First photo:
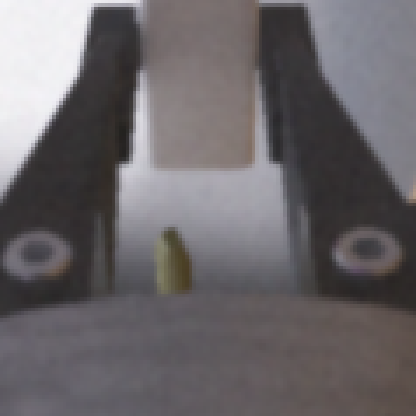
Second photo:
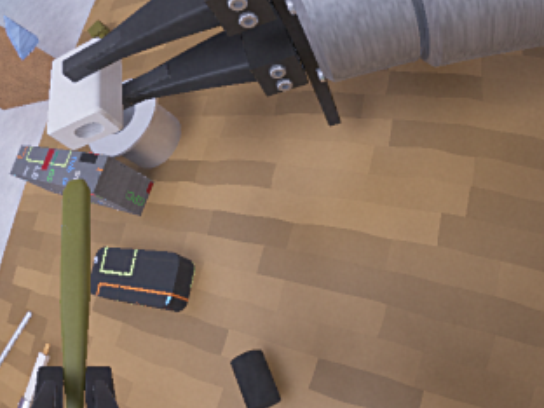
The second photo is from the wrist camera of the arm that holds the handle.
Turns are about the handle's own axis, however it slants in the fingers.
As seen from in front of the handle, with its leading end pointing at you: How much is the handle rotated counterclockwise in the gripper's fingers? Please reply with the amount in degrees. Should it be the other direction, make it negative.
-24
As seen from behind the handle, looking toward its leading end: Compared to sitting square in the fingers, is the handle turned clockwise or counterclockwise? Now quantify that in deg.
counterclockwise, 24°
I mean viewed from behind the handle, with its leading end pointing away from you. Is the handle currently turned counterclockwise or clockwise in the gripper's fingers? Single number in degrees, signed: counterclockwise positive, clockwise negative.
24
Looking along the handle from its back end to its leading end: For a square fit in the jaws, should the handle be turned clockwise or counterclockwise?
clockwise
